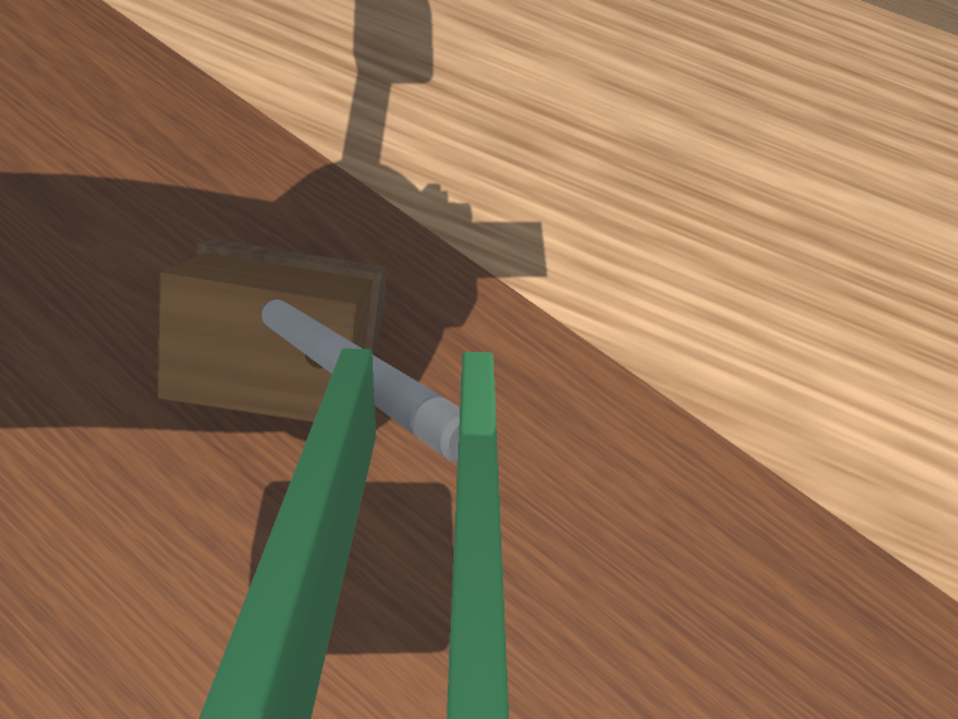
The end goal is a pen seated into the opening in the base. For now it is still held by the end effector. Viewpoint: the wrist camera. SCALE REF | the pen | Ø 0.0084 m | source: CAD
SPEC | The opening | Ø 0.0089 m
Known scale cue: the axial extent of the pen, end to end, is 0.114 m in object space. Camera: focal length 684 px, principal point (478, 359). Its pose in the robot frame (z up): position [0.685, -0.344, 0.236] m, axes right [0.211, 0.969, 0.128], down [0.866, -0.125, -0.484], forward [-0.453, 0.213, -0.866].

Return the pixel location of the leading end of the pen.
(263, 305)

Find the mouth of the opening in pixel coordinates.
(319, 354)

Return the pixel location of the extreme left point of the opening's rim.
(304, 354)

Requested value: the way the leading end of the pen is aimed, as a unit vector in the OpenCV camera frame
[-0.54, -0.26, 0.80]

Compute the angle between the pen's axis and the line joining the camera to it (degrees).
20

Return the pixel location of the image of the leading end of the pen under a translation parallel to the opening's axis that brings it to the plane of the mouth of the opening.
(270, 300)

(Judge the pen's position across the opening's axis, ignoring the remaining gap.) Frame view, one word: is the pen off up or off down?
up

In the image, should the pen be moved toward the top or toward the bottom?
Bottom

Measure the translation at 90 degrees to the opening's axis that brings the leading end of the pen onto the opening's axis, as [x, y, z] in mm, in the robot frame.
[14.7, 12.4, -11.1]

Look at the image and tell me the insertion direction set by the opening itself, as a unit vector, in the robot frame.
[-0.70, 0.24, -0.67]

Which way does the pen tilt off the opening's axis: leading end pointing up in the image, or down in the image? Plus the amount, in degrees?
1° down

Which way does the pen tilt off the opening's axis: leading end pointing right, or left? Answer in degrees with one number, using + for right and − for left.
-32

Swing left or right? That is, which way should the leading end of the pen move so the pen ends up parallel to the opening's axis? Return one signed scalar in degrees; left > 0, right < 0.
-32
